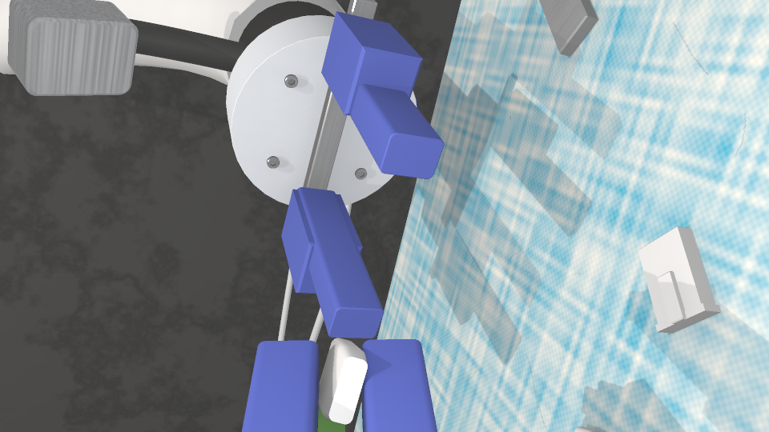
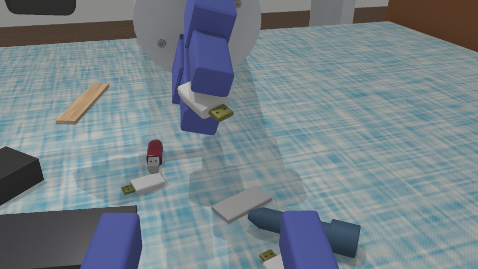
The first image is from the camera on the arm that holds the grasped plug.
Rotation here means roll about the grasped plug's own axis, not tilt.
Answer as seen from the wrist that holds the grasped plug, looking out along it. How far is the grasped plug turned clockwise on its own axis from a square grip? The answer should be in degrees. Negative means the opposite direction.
+17
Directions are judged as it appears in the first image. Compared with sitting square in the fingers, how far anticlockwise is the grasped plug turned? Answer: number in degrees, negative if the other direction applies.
-17
